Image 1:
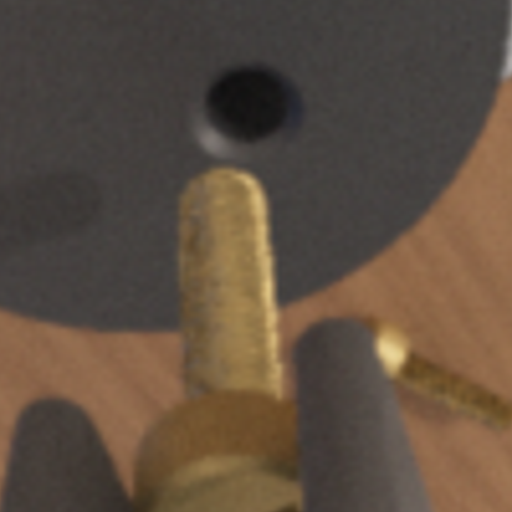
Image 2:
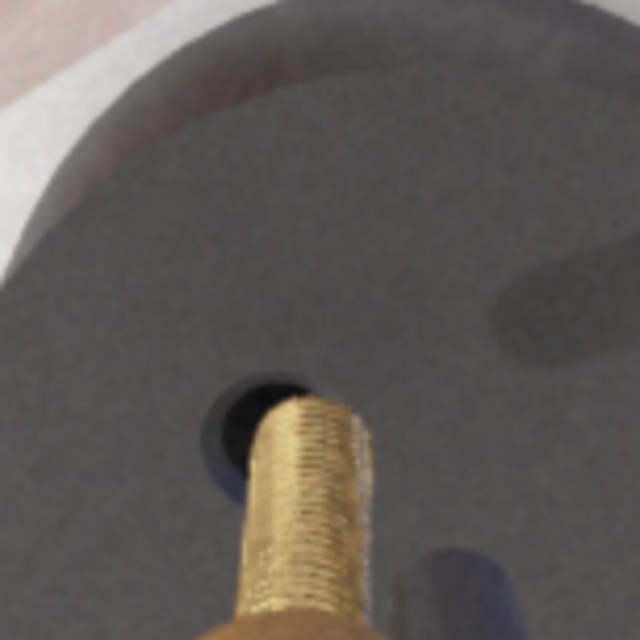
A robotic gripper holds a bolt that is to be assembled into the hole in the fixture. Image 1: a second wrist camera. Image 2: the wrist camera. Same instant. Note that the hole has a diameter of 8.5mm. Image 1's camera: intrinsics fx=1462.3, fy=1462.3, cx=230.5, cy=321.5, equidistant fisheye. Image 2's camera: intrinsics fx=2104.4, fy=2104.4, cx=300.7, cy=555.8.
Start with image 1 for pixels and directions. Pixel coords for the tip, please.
(222, 202)

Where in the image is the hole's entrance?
(246, 113)

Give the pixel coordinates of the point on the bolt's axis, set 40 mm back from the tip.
(236, 503)

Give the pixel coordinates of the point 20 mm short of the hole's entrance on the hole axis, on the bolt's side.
(255, 227)

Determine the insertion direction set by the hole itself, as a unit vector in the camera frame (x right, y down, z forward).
[-0.03, -0.61, 0.79]

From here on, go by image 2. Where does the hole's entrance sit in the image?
(279, 444)

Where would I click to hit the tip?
(313, 447)

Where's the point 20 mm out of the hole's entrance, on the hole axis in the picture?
(267, 575)

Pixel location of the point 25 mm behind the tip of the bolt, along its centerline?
(301, 632)

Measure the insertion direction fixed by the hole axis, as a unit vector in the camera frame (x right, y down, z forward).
[0.03, -0.46, 0.89]

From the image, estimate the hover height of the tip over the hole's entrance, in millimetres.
9.6 mm

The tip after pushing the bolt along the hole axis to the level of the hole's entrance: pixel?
(316, 391)

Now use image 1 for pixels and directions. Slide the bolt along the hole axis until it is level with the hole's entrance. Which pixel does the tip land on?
(220, 150)

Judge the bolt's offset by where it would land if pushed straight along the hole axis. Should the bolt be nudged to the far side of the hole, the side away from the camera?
No

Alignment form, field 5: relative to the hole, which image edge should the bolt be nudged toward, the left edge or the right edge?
Right edge

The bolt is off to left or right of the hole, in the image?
Left

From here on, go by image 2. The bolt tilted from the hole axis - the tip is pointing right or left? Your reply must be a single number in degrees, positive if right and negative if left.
0
